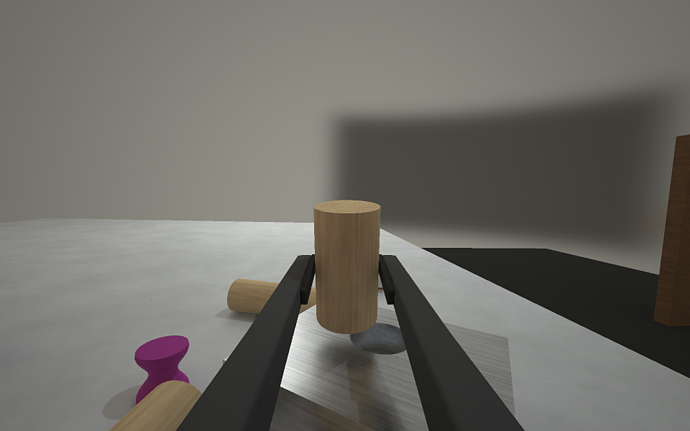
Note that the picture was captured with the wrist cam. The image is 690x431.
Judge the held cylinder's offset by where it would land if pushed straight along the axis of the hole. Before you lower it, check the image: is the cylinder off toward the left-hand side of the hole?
Yes
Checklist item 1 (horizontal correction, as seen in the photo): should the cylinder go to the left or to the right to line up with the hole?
Right
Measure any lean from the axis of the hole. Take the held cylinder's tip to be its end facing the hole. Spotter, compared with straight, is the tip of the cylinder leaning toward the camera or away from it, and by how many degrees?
Away from the camera, 9°
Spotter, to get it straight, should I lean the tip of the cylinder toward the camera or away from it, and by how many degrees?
Toward the camera, 9°
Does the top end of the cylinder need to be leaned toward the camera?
No
